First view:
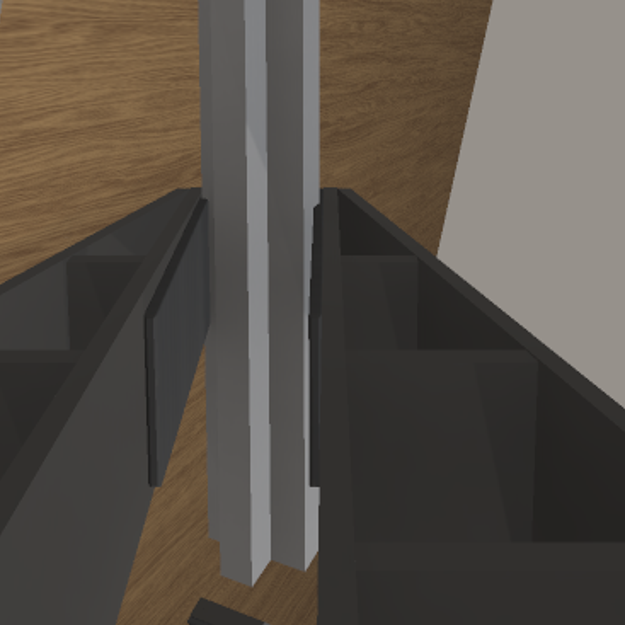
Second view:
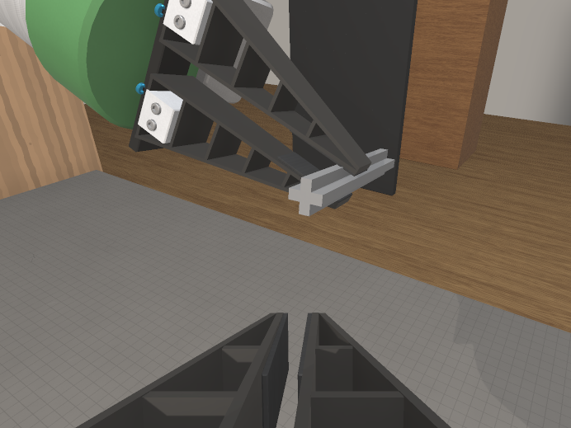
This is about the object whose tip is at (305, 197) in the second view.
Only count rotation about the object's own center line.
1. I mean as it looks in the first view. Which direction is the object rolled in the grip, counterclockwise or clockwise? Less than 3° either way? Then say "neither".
clockwise

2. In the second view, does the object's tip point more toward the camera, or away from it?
toward

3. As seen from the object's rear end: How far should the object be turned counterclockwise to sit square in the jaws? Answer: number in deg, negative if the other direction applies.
24
